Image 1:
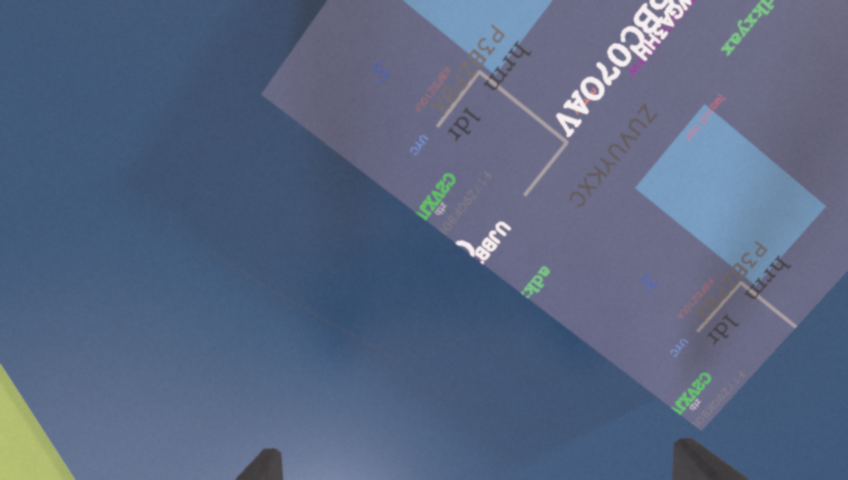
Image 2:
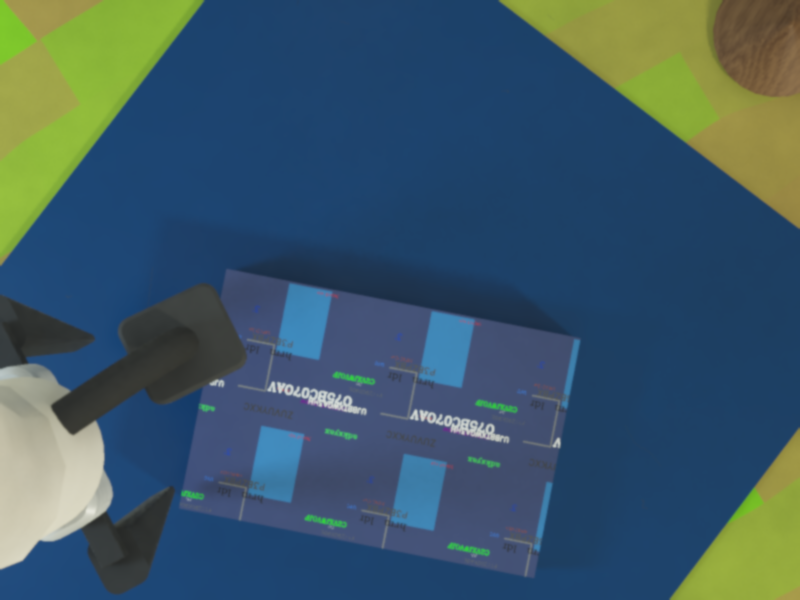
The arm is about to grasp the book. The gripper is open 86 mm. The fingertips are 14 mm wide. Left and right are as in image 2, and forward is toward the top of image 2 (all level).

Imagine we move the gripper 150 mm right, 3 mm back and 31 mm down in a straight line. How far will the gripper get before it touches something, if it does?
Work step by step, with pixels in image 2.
Path of the gripper's tip: (123, 418) to (408, 417)
Height above the table: 36 mm to 5 mm
After 73 mm, a finger hits the book at (291, 493).
Answer: About 73 mm
